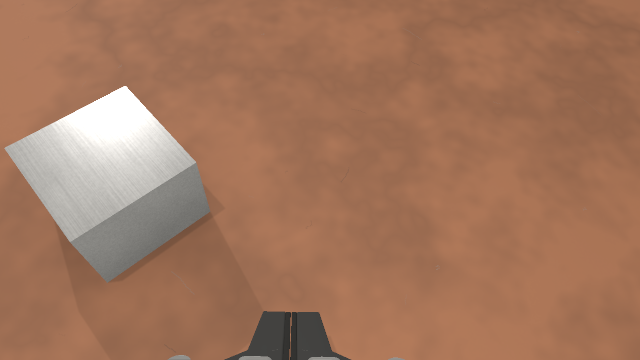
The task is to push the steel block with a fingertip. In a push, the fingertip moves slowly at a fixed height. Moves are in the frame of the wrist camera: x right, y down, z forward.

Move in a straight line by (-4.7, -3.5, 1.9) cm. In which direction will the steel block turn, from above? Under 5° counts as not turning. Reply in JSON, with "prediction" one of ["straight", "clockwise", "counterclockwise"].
{"prediction": "straight"}
